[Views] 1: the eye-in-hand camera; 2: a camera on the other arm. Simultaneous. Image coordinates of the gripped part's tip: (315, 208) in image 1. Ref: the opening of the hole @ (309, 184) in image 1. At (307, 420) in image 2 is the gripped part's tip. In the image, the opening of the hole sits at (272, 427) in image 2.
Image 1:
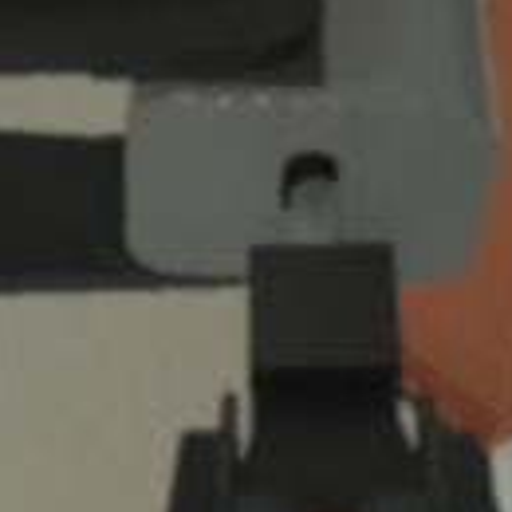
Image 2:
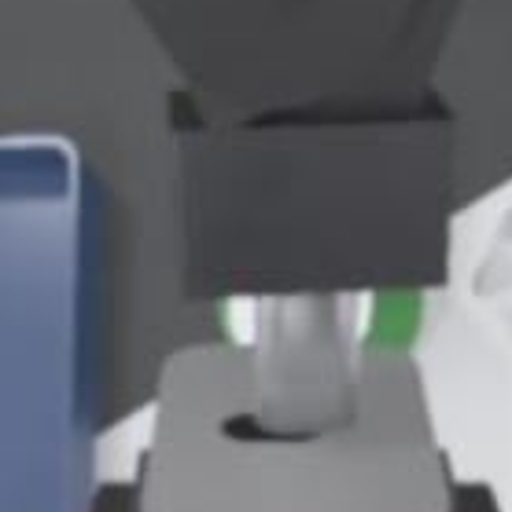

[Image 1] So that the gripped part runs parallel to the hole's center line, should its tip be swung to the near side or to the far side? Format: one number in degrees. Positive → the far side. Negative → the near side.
-1
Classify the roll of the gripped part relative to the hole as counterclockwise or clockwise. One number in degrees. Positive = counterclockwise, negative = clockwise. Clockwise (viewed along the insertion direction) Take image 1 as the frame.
5
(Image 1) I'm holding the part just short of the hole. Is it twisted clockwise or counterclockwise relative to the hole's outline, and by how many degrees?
Counterclockwise, 5 degrees.
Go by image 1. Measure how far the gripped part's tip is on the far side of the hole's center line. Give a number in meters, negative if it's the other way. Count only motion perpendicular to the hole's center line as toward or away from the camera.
0.0040
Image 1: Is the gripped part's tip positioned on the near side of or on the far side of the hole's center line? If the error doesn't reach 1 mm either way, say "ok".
far side
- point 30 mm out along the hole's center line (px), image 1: (313, 383)
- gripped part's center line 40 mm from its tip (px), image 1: (325, 477)
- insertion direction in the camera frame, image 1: [0.00, -0.81, 0.59]
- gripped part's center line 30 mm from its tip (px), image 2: (306, 157)
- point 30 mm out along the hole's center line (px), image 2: (273, 163)
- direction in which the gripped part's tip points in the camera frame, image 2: [0.02, 0.87, 0.49]
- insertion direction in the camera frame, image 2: [0.00, 0.87, 0.49]
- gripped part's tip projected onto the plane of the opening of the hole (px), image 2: (307, 422)
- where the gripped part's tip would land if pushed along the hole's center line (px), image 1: (315, 207)
